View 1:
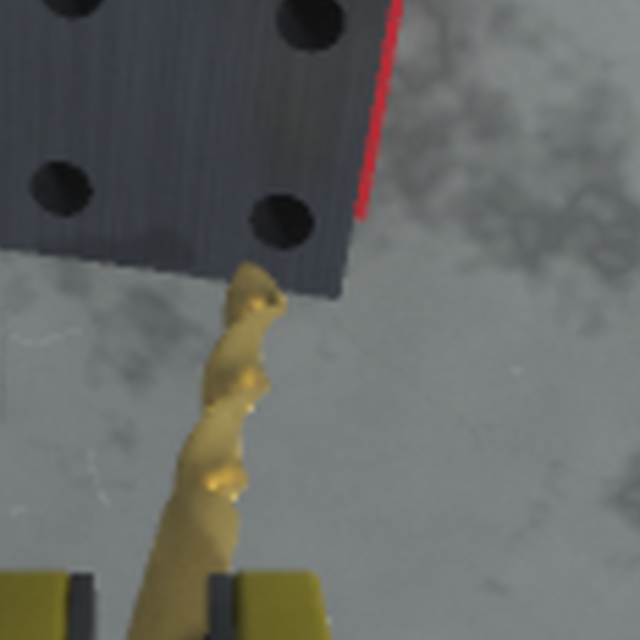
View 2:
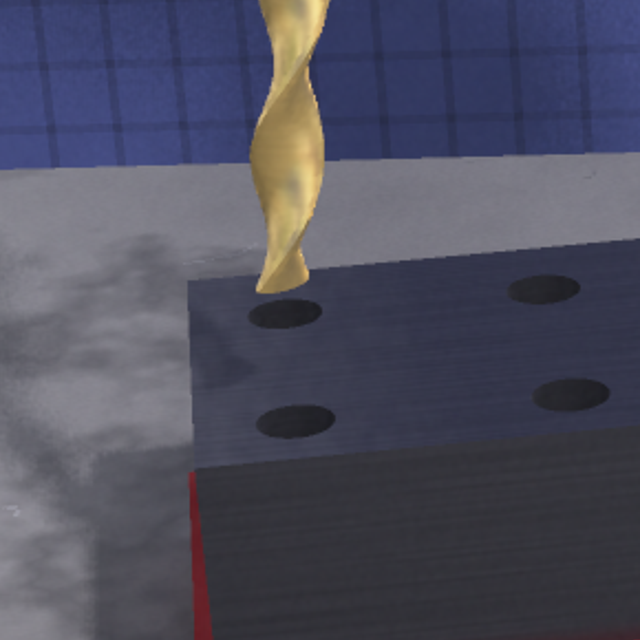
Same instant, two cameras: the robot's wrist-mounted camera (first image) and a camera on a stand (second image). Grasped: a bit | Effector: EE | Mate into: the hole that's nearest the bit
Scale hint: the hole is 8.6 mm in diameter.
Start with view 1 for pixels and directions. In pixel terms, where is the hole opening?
(281, 222)
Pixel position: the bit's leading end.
(261, 286)
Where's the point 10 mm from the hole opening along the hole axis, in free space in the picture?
(273, 262)
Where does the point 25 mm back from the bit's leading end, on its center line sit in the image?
(235, 385)
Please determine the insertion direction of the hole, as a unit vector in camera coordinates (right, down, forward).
[0.15, -0.74, 0.66]
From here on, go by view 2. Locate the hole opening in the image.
(295, 421)
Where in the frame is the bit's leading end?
(282, 283)
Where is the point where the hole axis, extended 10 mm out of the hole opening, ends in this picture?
(287, 336)
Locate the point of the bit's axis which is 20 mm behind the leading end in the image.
(289, 104)
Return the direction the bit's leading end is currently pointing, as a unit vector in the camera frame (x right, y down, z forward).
[-0.06, 0.92, 0.38]
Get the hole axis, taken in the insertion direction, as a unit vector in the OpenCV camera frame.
[0.06, 0.91, 0.41]
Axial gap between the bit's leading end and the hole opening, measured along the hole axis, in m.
0.0158 m
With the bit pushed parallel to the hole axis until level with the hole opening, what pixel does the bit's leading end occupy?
(295, 417)
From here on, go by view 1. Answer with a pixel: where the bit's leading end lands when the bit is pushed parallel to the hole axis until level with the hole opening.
(274, 220)
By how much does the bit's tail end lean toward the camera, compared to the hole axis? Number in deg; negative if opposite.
7.0
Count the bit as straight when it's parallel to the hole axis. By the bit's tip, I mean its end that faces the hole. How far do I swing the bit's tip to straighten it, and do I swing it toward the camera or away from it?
7.0°, toward the camera
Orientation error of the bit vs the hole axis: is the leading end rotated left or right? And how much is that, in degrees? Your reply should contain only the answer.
1.4° right
